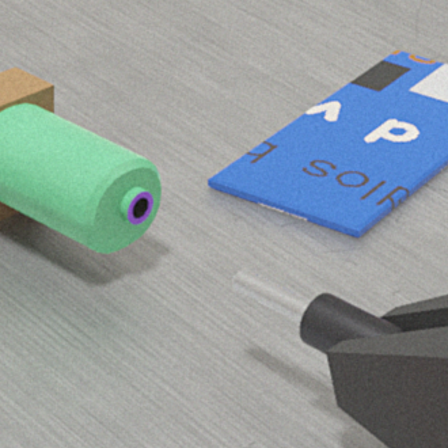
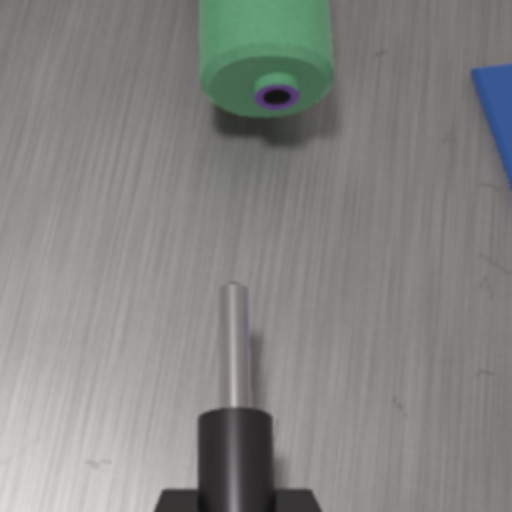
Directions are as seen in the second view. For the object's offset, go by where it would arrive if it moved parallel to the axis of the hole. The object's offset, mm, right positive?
-6.9 mm
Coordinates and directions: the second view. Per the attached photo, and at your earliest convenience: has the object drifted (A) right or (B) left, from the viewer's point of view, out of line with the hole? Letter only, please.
B
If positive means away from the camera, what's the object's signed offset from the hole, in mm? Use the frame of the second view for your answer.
-2.3 mm
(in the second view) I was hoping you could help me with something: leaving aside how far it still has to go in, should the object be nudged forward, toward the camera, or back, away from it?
back
